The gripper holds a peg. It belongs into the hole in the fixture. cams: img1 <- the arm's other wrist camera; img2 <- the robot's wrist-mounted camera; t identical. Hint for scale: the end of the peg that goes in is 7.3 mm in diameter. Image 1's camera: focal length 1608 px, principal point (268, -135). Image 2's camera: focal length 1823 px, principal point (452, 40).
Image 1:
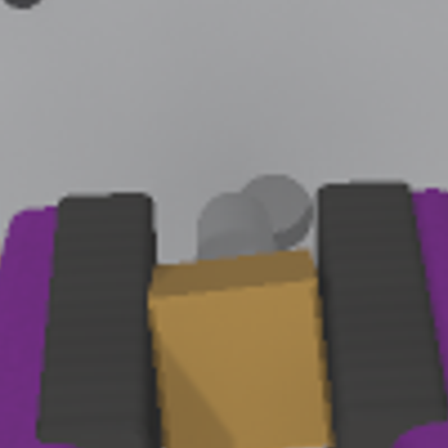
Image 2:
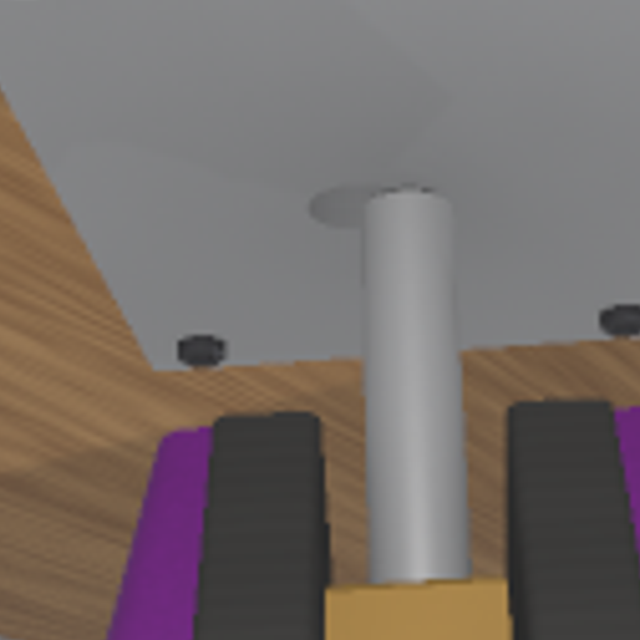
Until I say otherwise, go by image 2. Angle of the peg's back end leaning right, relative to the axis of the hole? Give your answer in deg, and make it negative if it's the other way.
0

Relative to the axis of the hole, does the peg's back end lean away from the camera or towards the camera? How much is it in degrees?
1° away

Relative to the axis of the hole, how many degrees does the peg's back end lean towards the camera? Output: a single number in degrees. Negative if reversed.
-1
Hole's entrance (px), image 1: (273, 213)
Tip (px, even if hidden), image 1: (234, 226)
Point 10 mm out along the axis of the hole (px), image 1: (277, 244)
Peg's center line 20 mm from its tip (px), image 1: (237, 289)
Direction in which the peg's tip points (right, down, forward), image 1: [-0.03, -0.05, 1.00]
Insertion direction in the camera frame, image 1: [-0.03, -0.07, 1.00]
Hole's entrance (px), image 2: (357, 207)
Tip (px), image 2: (406, 201)
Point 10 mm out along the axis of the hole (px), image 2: (360, 324)
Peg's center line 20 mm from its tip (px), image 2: (415, 449)
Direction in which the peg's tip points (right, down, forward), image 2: [-0.05, -0.86, 0.51]
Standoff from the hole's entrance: 0 mm
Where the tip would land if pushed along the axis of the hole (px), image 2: (406, 199)
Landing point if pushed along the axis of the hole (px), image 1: (234, 225)
